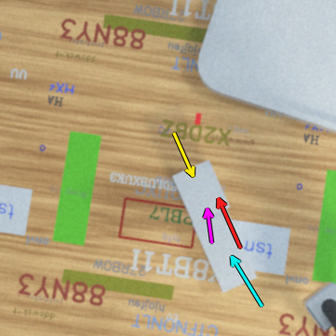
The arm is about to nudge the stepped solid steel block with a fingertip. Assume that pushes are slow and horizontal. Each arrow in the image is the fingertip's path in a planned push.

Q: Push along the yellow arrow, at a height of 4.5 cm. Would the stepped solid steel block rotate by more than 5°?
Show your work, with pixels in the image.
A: The push goes from (174, 133) to (192, 175).
In the image, it goes mostly down.
The center of mass is at (206, 208).
The push's line passes through the center of mass.
Pushing down, through the center of mass, slides it with almost no turn.
Answer: No
